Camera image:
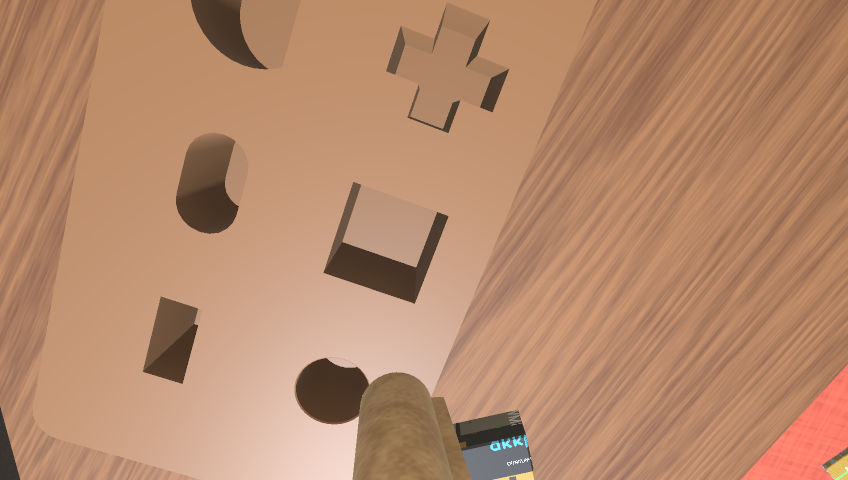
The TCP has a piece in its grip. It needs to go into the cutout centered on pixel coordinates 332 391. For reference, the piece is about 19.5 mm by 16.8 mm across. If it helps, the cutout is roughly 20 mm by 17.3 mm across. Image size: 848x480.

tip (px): (396, 407)
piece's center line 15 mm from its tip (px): (398, 438)
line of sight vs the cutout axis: 34 degrees
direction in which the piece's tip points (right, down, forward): [-0.10, -0.06, 0.99]
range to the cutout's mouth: 12.0 cm
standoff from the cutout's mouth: 2.0 mm
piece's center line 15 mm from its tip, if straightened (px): (392, 451)
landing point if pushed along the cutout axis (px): (396, 402)
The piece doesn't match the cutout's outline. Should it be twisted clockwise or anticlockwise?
clockwise
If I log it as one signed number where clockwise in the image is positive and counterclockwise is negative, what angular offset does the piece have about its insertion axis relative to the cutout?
-19°
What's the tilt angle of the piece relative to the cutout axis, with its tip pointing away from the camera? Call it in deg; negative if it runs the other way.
+12
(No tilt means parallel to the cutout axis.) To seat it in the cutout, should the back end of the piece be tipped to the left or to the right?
left
